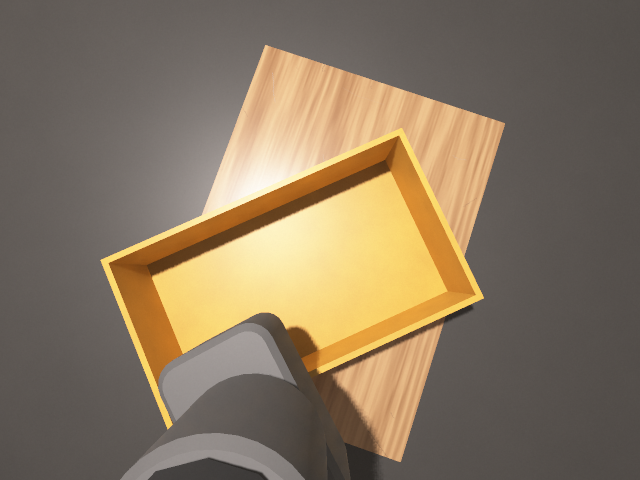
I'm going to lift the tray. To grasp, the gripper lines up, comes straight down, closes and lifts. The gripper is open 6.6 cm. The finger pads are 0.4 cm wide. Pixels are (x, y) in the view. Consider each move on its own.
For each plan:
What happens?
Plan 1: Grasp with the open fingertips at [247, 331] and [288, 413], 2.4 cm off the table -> It's held firmly, and lifts cleanly.
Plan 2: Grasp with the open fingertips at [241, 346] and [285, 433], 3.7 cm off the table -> It's held firmly, and lifts cleanly.
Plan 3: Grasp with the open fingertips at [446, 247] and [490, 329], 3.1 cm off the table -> A finger hits the tray on the way in.
